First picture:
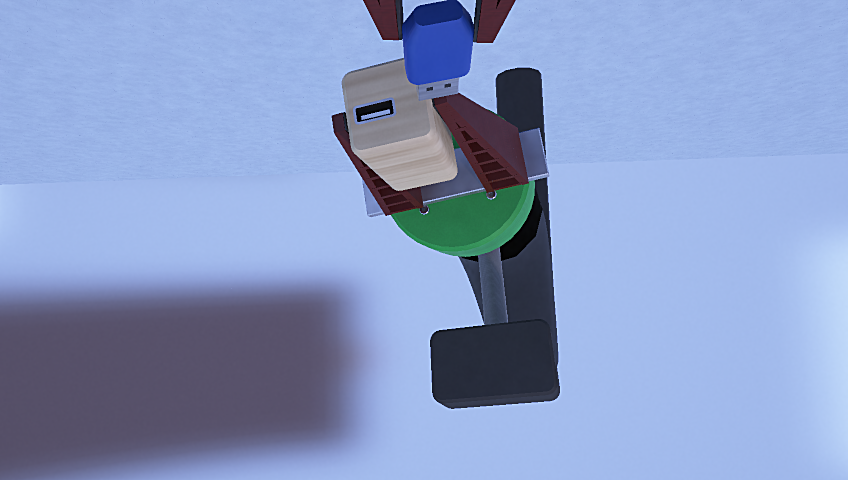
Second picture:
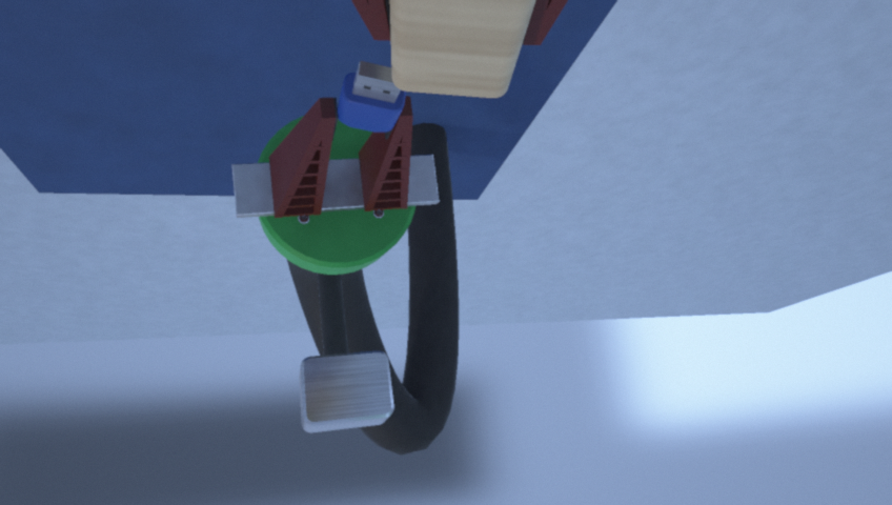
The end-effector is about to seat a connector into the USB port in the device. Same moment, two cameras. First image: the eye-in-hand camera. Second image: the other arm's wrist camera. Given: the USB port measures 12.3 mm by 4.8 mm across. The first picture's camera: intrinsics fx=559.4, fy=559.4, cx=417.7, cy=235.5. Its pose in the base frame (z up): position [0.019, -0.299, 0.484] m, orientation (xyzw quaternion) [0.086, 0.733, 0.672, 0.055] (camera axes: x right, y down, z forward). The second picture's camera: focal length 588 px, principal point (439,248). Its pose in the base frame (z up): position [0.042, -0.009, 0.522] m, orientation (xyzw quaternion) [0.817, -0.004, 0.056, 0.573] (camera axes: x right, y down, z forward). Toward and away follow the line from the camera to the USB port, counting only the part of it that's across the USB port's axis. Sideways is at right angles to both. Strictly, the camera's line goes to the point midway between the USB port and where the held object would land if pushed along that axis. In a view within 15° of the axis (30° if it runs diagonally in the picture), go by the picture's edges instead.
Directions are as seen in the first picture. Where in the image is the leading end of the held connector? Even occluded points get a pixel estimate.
(437,91)
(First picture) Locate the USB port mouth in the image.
(374,111)
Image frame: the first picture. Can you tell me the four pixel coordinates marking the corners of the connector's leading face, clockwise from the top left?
(415,88), (455,81), (458,93), (418,101)
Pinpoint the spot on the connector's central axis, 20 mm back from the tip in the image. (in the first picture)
(437,50)
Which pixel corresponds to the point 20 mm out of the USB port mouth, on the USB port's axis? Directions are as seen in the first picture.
(355,86)
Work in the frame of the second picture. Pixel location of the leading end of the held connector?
(381,72)
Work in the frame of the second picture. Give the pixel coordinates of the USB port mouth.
(468,52)
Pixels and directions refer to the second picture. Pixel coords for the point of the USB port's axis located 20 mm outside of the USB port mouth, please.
(460,95)
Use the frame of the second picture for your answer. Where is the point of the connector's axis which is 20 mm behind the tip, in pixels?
(370,102)
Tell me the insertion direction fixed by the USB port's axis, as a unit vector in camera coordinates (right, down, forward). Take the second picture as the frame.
[0.06, -0.29, -0.96]
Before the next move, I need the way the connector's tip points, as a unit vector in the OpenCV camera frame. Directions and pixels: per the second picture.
[0.25, -0.15, -0.96]
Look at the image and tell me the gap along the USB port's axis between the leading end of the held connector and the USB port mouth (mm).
8.6
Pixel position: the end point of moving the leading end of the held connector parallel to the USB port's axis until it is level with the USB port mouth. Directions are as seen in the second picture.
(380,52)
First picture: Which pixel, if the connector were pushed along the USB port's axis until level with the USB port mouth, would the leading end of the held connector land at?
(441,101)
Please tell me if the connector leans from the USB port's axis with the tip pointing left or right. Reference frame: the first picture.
Left
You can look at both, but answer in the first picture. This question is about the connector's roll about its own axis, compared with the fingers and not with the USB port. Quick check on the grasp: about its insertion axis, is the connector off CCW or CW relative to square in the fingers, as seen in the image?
CCW
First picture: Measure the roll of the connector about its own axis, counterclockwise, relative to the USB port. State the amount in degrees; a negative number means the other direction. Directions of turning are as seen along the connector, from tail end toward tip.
3
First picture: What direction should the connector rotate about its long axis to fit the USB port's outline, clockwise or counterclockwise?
Clockwise
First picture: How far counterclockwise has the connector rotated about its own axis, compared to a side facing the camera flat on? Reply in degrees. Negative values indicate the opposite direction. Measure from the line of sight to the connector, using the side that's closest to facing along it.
13
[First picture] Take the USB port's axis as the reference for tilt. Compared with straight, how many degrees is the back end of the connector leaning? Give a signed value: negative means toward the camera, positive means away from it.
+3°
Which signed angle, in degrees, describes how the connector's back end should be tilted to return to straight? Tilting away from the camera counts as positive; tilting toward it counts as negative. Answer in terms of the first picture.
-3°
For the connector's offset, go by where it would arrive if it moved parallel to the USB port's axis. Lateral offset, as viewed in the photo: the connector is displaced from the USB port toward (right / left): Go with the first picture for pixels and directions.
Right
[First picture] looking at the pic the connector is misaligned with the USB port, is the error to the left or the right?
to the right
